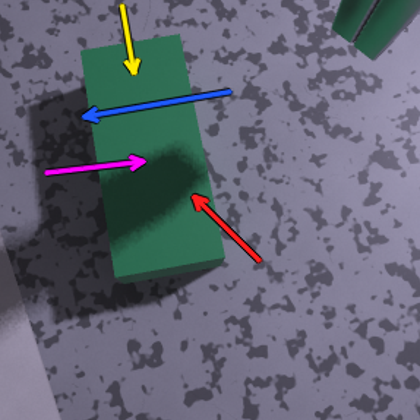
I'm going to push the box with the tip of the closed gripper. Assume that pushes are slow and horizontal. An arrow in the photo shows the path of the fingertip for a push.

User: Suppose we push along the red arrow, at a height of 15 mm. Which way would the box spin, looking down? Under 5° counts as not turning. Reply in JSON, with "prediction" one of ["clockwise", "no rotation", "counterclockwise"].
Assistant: {"prediction": "clockwise"}
